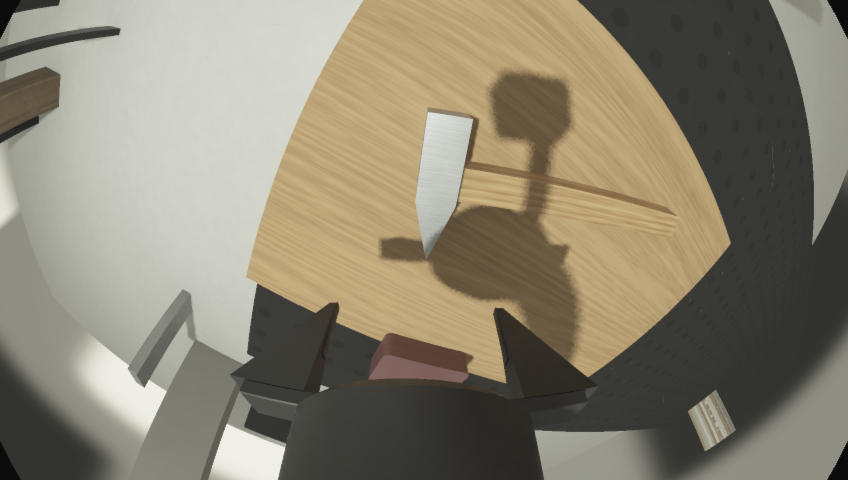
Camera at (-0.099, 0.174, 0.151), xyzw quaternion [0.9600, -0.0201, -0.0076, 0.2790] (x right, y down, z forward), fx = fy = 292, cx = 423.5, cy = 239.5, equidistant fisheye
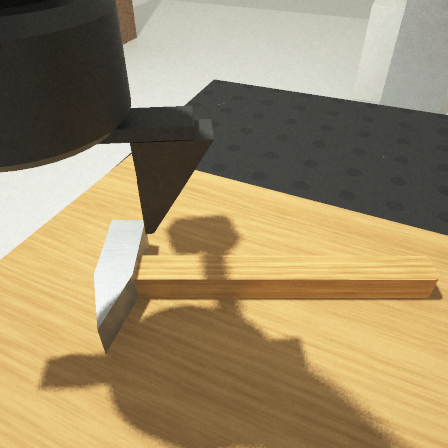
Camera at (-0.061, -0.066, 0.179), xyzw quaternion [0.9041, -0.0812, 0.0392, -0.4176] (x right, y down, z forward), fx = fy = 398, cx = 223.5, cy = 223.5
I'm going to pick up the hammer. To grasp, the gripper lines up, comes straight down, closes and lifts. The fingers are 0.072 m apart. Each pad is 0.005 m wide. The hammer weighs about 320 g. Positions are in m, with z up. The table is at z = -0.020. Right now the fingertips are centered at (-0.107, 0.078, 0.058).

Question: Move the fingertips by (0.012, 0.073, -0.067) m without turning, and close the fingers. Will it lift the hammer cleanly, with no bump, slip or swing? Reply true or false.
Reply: true
